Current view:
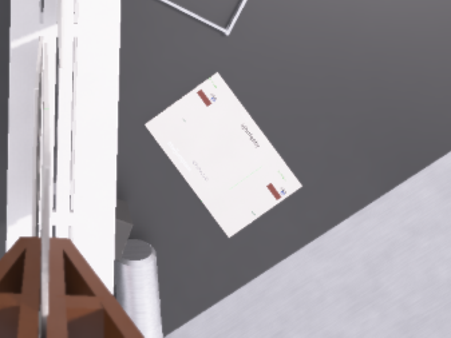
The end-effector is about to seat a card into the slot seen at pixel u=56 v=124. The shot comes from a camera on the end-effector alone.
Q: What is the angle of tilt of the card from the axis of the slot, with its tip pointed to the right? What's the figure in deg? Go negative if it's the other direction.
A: -1

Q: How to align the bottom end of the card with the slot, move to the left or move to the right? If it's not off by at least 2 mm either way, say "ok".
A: Right

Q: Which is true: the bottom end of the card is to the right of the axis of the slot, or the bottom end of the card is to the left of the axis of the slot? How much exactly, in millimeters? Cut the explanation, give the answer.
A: 4 mm left

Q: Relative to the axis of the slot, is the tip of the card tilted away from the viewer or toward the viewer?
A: Away
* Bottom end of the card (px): (44, 134)
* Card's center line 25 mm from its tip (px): (43, 171)
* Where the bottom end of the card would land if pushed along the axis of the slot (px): (44, 125)
